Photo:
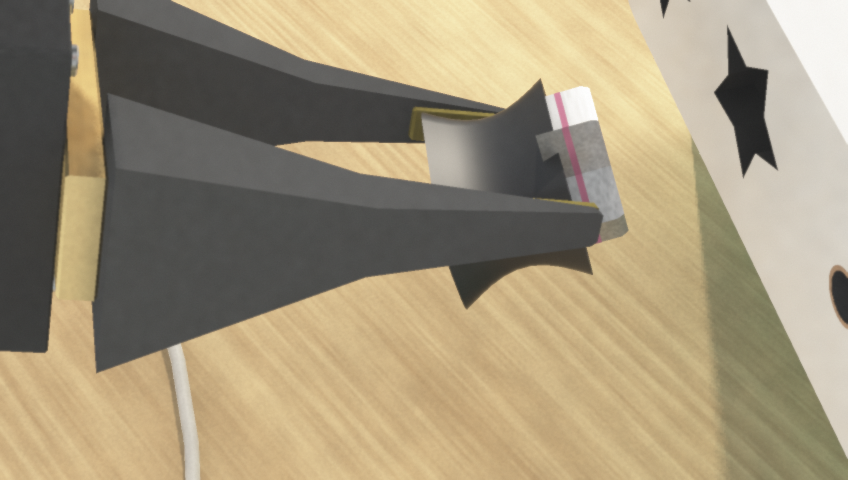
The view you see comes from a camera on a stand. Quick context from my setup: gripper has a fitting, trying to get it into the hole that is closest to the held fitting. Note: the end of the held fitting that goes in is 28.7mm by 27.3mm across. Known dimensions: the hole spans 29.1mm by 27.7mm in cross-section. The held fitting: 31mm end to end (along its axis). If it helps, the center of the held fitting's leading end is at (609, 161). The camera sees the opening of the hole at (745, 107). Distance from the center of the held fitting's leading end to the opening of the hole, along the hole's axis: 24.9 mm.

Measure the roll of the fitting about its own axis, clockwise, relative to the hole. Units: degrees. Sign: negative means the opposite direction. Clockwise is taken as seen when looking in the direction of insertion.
-12

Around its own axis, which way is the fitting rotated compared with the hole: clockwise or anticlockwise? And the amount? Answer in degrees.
12° anticlockwise

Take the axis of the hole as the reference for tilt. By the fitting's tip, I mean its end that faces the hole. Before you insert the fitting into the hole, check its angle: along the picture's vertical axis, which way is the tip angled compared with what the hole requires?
Up

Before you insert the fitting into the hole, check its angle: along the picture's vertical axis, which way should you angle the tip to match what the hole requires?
Down

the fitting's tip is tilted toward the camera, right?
yes

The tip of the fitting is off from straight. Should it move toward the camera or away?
away

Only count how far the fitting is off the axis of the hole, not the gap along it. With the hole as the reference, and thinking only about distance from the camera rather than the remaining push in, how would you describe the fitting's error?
Further from the camera than the target

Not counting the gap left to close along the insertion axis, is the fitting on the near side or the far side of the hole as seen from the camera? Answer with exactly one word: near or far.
far

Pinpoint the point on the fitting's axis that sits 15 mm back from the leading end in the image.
(529, 184)

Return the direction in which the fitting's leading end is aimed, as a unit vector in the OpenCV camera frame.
[0.96, -0.27, -0.12]

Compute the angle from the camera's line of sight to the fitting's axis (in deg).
90

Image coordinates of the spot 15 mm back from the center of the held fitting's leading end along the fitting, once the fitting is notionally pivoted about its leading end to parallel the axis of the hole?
(530, 178)

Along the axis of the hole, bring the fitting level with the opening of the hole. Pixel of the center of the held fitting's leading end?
(738, 134)
